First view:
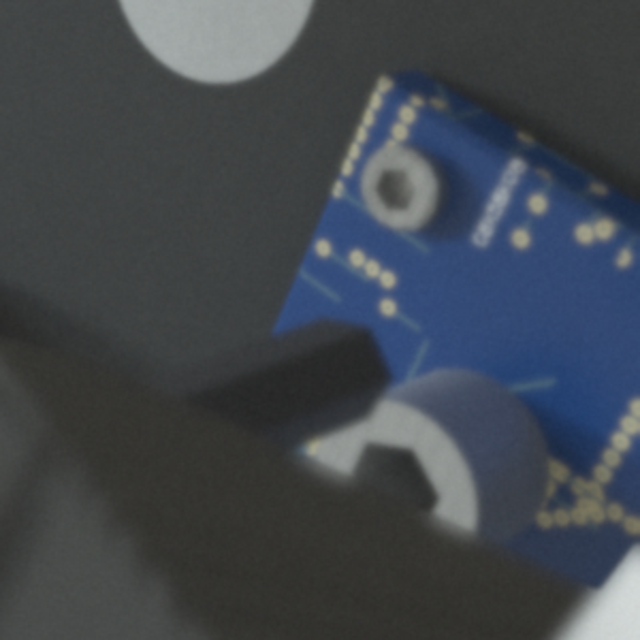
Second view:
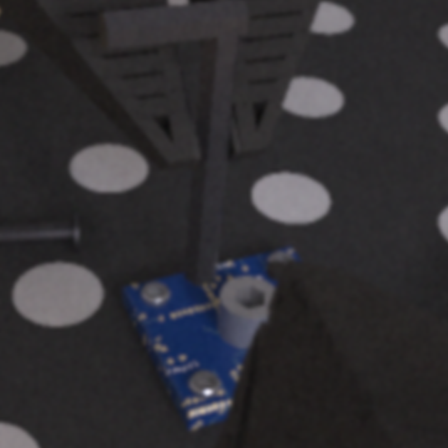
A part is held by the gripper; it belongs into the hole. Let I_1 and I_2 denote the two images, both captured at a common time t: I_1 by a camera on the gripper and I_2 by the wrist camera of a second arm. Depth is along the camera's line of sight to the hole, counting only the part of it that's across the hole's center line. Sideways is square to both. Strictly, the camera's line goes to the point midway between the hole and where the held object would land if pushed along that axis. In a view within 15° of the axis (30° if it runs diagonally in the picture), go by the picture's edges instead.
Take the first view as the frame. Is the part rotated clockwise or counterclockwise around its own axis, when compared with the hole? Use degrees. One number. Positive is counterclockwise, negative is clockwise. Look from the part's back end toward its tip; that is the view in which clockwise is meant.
-6

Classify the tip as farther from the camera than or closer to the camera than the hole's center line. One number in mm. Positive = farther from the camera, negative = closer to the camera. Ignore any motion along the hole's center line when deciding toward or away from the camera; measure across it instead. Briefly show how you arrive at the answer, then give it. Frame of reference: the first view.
The first view: tip at (350, 366), hole at (392, 489)
The second view: tip at (199, 276), hole at (249, 297)
Let g be the gap along the axis, d the offset away from the first view's camera, and s the offset downward in the first view
s ≈ -8.1 mm
In the first view it looks -1.2 mm out along the axis: 0.63 g + 0.78 d + 0.04 s = -1.2
In the second view it looks -10.3 mm across the axis (right is positive): 1.0 d + 0.05 s = -10.3
Solving: g = 10.9 mm, d = -9.9 mm
=> -9.9

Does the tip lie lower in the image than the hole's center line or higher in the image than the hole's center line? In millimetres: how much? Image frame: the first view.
8.1 mm higher

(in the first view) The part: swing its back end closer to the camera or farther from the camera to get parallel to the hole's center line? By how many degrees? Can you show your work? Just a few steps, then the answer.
If it were straight, the part would be seen about 38° from end-on
It's seen about 38° from end-on
Its back end leans 38 - 38 = 0°
=> 0 degrees
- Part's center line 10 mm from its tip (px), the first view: (246, 406)
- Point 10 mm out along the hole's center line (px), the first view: (301, 532)
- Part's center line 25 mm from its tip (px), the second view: (208, 176)
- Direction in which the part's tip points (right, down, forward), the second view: [-0.06, 0.79, 0.61]
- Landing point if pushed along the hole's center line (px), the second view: (196, 315)
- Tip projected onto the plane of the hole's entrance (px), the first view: (451, 326)

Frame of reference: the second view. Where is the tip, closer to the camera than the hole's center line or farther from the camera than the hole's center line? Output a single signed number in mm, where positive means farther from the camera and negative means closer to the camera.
-7.2

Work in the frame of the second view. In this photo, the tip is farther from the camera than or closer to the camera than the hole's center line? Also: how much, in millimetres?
7.2 mm closer

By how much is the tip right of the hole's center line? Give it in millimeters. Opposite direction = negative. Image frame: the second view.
-10.5

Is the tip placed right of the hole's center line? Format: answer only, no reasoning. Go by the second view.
No
